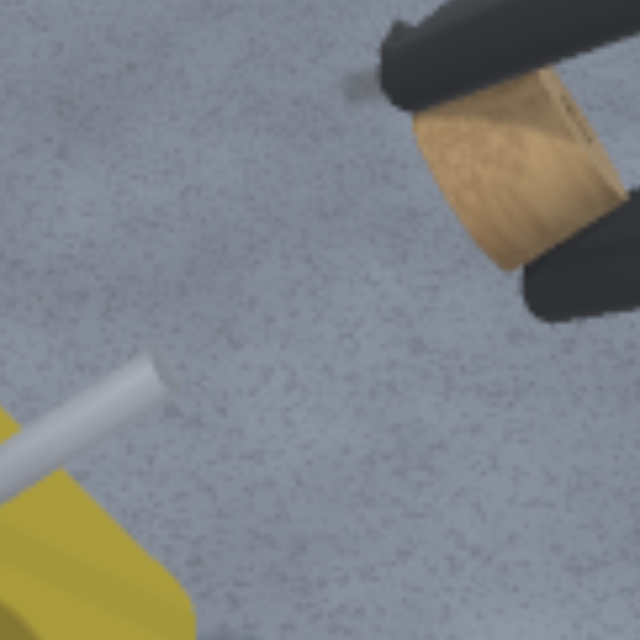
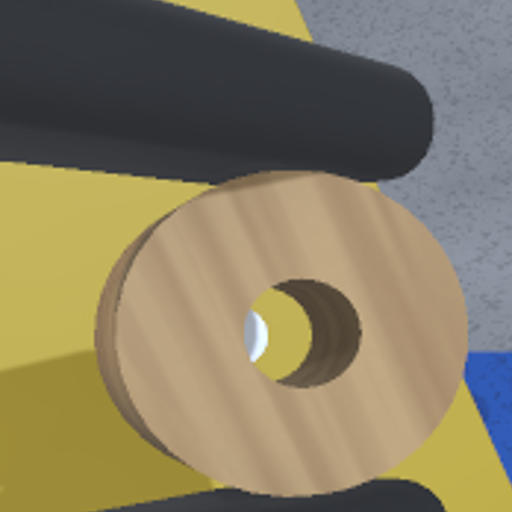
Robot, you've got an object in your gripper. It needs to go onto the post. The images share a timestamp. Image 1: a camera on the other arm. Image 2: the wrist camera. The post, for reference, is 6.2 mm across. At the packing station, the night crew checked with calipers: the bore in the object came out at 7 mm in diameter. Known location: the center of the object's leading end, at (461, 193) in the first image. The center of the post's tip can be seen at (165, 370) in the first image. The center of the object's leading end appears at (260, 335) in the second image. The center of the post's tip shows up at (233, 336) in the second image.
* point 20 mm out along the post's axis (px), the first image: (305, 281)
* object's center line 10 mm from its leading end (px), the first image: (535, 146)
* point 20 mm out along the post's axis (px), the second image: (271, 335)
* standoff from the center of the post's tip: 42 mm
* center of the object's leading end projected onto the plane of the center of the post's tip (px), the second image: (182, 337)
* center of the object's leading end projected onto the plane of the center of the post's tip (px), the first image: (158, 384)

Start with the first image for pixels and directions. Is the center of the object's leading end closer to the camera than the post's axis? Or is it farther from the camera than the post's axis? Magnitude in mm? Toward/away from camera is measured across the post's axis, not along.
4 mm closer

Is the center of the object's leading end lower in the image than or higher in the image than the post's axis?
lower

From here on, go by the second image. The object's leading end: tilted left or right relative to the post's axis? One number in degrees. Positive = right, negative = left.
0
